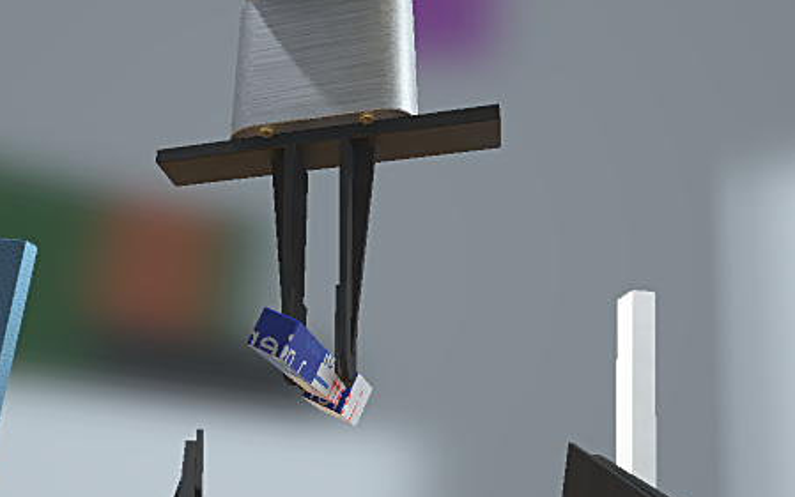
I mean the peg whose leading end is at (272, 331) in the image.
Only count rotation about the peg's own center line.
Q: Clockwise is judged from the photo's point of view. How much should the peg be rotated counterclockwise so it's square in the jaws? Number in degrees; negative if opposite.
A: 26
